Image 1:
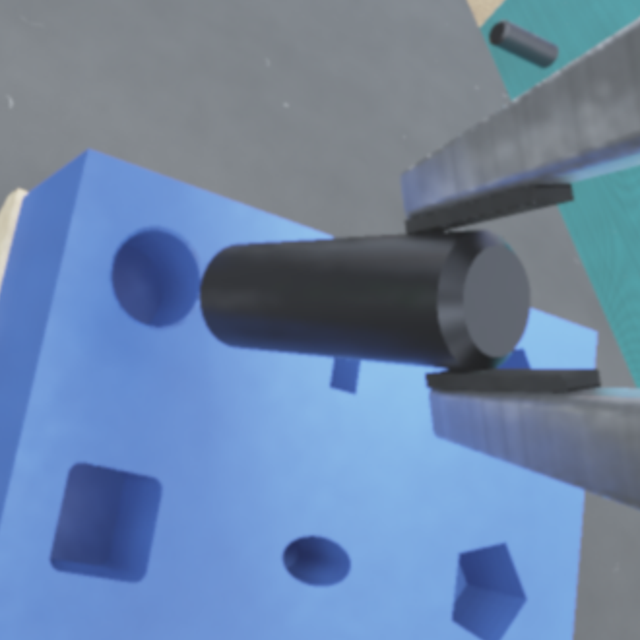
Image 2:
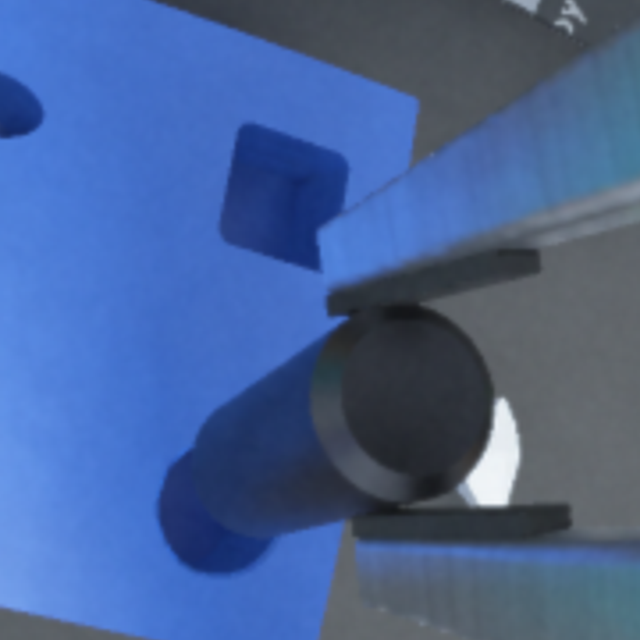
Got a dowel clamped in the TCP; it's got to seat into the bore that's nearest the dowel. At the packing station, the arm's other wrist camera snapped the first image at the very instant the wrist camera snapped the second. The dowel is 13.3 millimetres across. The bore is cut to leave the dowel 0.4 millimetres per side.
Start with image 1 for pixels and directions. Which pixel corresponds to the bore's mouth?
x=158, y=277
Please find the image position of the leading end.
x=233, y=295
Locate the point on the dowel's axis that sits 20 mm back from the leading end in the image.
x=349, y=298
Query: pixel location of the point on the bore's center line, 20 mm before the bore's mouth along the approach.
x=228, y=257
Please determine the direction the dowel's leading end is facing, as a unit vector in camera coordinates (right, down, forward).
[-0.56, 0.01, 0.83]
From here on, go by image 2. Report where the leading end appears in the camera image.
x=256, y=467
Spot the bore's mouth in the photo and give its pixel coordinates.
x=222, y=507
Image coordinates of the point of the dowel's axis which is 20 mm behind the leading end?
x=325, y=437
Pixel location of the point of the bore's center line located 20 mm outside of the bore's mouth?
x=309, y=512
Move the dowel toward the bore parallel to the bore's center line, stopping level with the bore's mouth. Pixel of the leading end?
x=194, y=468
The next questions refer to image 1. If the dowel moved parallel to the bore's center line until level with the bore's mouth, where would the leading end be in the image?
x=179, y=307
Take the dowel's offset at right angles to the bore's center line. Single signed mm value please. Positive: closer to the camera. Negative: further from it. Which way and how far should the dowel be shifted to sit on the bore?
2
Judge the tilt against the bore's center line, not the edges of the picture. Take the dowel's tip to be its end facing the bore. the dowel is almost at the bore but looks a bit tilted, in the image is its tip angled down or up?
its tip is angled up.
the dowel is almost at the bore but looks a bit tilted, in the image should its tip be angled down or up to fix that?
its tip should be angled down.
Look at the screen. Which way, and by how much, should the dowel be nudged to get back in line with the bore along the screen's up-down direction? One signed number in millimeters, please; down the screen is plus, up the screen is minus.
-5 mm
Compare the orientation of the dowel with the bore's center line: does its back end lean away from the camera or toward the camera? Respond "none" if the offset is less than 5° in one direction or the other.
away
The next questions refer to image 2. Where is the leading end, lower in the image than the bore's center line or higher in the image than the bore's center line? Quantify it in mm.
higher, 4 mm
